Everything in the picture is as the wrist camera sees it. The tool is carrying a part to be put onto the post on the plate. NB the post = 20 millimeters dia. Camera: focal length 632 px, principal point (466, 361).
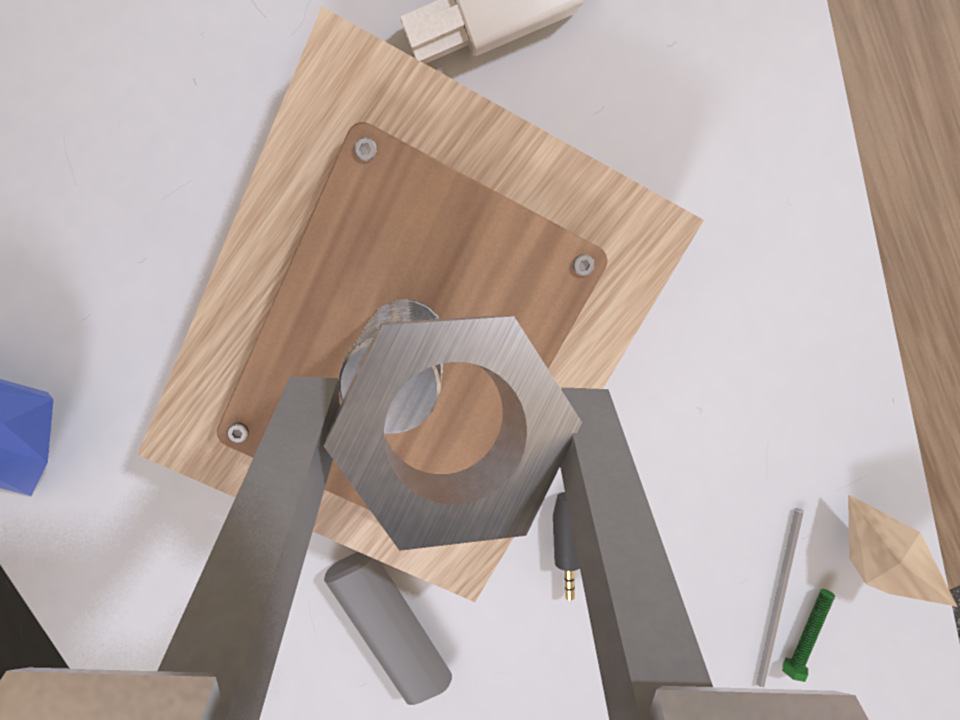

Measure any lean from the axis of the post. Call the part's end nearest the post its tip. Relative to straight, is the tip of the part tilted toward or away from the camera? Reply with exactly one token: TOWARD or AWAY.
AWAY
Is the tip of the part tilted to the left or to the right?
The tip is tilted to the left.
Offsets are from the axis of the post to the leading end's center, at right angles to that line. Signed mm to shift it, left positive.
10.3 mm
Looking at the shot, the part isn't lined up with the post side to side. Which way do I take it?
Left
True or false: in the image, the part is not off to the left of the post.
True
